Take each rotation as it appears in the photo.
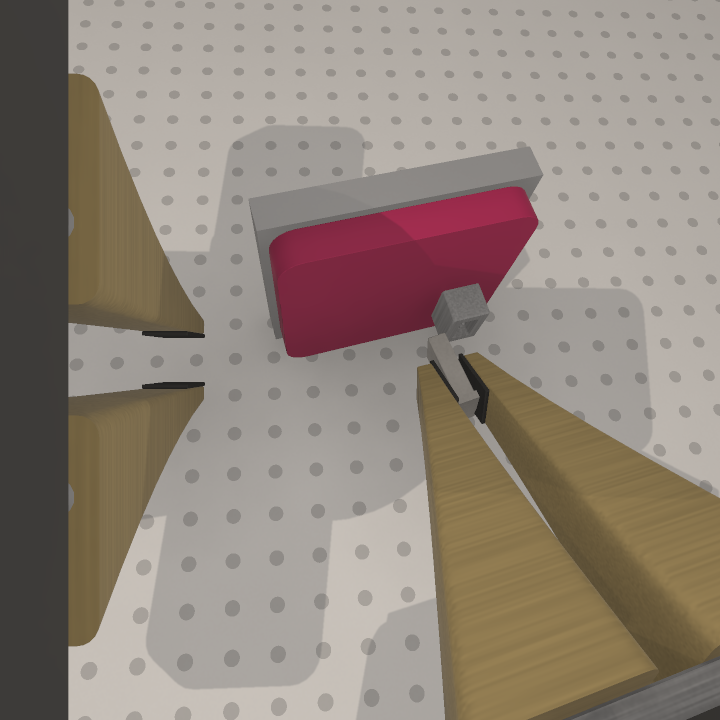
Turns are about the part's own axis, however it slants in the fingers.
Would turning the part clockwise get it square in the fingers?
yes

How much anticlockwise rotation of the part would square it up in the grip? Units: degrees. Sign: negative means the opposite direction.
-8
